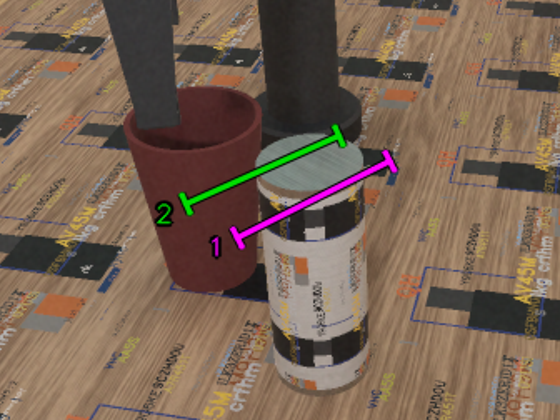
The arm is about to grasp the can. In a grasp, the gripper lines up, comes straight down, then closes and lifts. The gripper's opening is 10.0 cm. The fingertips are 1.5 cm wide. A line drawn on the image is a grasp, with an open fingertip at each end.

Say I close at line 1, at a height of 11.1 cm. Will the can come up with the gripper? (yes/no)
yes
